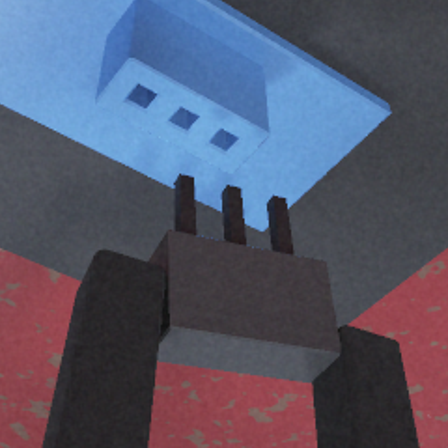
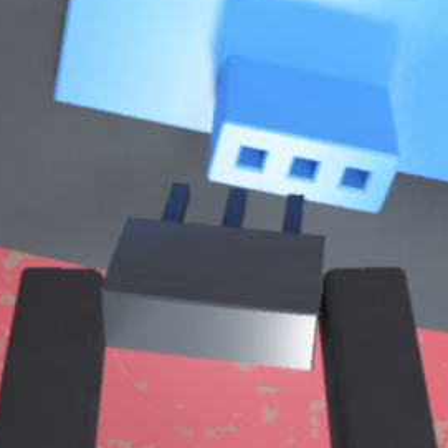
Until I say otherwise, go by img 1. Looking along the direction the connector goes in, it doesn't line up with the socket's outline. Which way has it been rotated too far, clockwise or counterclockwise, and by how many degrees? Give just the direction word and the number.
counterclockwise 12

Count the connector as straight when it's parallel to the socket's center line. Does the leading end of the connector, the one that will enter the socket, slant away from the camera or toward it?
toward

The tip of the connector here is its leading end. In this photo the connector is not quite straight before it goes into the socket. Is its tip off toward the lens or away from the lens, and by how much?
Toward the lens, 7°

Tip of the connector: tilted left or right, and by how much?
Left by 3°

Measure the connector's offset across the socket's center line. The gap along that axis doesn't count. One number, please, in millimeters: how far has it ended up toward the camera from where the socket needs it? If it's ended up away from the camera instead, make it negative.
-6.2 mm

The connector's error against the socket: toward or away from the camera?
Away

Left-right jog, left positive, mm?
7.6 mm
